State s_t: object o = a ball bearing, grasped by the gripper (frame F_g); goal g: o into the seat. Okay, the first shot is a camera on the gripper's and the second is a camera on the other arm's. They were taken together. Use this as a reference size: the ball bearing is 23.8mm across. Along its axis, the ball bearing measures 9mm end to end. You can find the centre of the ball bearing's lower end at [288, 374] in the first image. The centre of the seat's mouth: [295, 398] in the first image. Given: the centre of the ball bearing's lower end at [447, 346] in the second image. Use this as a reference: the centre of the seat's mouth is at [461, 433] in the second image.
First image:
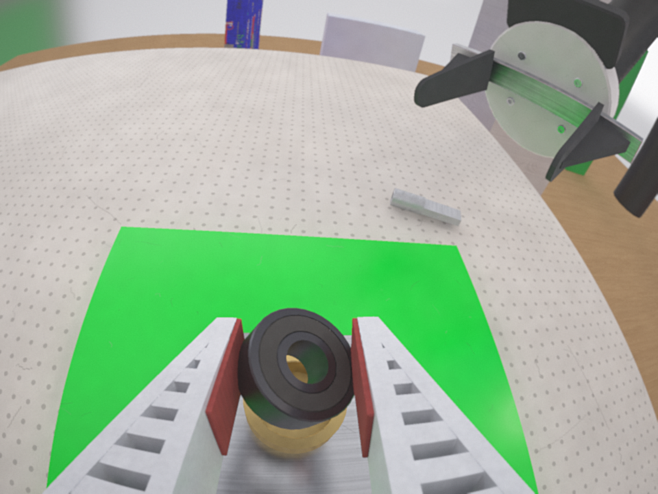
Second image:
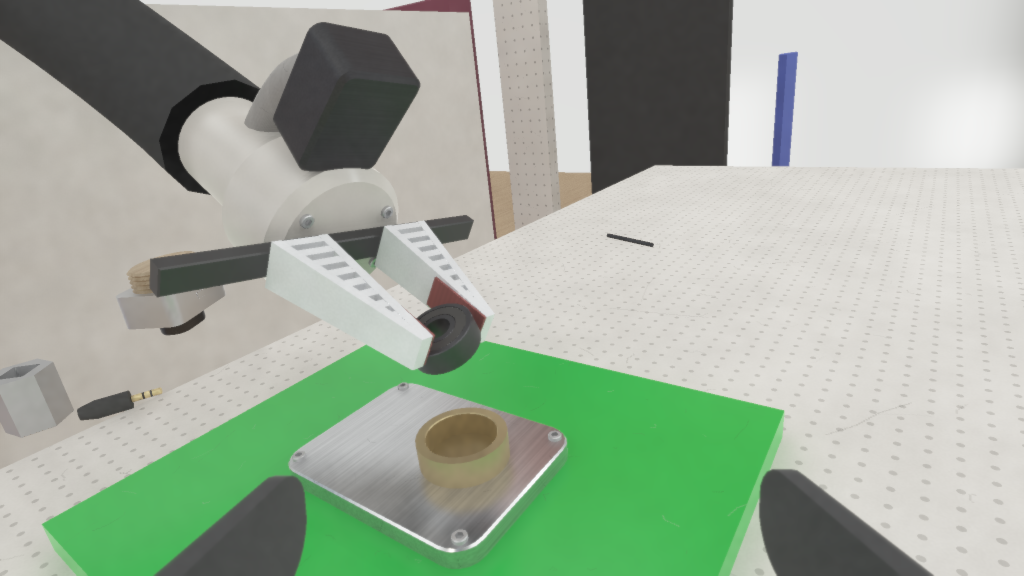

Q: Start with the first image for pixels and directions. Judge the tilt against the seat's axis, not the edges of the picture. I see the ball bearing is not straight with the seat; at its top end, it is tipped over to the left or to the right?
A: It is tipped to the right.

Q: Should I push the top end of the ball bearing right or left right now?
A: Left

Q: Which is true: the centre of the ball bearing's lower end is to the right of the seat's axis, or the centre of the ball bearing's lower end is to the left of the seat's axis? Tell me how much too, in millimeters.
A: Left, 3 mm

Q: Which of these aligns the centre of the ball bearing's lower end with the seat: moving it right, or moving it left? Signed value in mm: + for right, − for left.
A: 3

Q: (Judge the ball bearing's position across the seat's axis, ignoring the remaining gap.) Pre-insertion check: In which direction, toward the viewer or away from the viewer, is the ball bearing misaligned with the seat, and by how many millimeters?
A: Toward the viewer, 5 mm
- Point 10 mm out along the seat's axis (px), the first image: [298, 387]
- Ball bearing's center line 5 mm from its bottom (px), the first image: [299, 367]
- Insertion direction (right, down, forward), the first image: [-0.16, 0.68, 0.71]
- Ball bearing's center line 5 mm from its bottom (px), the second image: [441, 336]
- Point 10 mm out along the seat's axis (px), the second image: [457, 408]
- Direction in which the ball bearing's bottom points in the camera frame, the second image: [0.34, 0.74, 0.58]
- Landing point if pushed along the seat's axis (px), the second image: [459, 423]
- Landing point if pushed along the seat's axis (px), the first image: [282, 411]

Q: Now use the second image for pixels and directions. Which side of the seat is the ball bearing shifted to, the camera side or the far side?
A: The far side, 6 mm.

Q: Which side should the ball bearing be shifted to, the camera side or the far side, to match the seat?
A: The camera side, 6 mm.
